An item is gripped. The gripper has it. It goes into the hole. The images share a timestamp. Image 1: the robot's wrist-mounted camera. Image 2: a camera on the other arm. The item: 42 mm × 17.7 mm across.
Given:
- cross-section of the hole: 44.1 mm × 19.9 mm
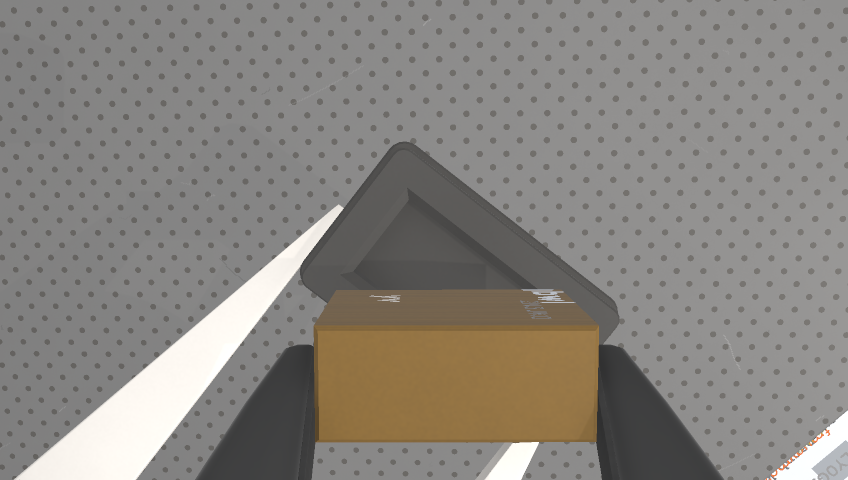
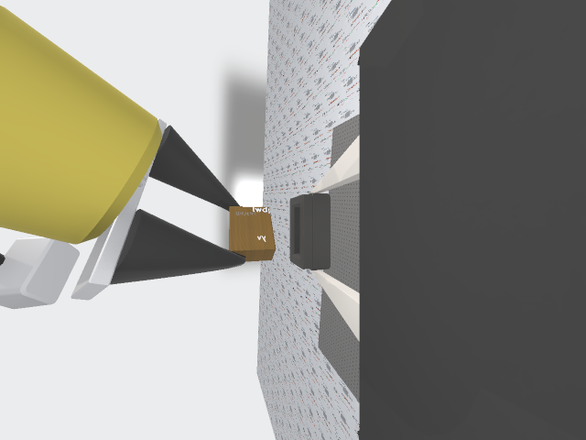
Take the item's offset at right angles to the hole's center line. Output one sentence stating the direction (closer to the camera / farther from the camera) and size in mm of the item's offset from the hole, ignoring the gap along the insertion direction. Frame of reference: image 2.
The item is 4.2 mm closer to the camera.
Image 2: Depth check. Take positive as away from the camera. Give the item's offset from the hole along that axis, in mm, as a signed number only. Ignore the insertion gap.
-4.2
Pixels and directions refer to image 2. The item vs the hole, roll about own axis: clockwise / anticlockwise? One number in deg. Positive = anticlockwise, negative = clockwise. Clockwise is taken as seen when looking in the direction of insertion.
38
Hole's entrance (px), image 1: (461, 298)
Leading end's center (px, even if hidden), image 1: (448, 335)
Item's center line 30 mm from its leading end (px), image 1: (455, 379)
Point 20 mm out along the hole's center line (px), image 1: (465, 317)
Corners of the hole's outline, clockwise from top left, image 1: (408, 200), (568, 324), (512, 394), (352, 272)
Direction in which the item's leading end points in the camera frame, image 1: [0.00, -0.10, 0.99]
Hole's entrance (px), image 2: (295, 230)
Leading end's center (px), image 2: (270, 232)
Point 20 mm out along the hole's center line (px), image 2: (274, 231)
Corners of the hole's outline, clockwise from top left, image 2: (292, 207), (299, 205), (299, 257), (292, 253)
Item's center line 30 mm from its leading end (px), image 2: (233, 233)
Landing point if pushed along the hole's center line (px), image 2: (297, 232)
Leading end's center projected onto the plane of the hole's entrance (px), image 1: (445, 311)
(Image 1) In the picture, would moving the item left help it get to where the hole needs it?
No
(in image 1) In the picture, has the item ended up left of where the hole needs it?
Yes
